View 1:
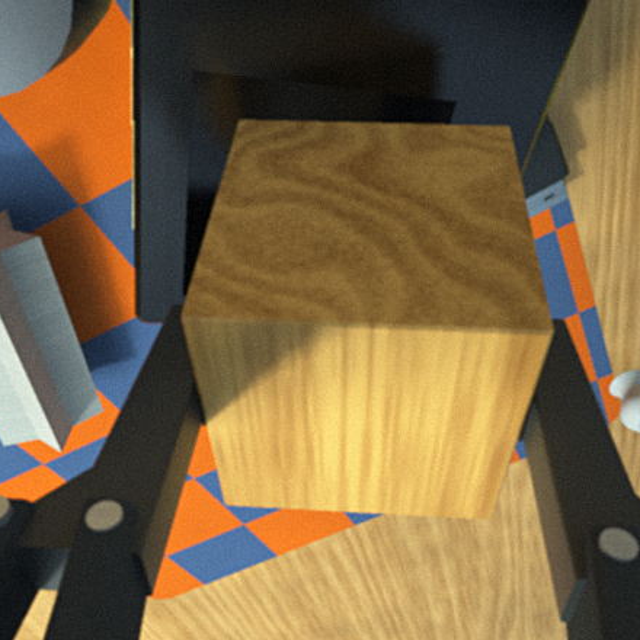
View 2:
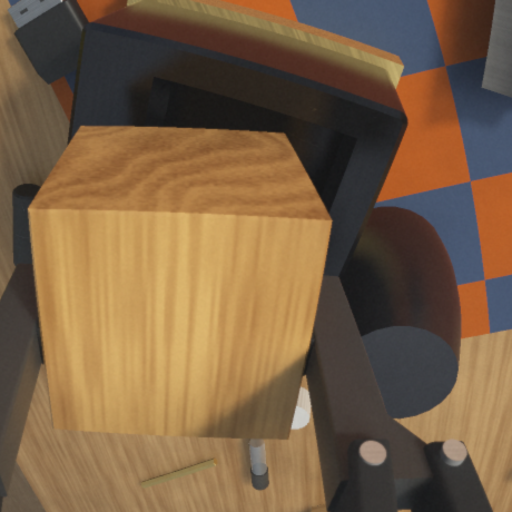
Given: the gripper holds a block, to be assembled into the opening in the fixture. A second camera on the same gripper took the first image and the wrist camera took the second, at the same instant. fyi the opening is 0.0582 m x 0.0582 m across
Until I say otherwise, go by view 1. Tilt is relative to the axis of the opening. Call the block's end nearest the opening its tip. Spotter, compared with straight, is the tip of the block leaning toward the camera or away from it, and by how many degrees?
Toward the camera, 2°

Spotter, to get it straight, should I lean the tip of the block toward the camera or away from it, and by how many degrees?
Away from the camera, 2°

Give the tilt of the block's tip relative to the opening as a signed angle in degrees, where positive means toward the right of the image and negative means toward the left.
+13°

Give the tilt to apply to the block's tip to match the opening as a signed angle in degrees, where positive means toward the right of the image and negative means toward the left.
-13°

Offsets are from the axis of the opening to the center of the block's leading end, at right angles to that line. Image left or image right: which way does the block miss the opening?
Image right

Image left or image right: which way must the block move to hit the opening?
Image left

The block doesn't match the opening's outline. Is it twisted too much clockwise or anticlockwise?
anticlockwise

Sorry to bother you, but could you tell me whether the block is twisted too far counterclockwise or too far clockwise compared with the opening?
Counterclockwise
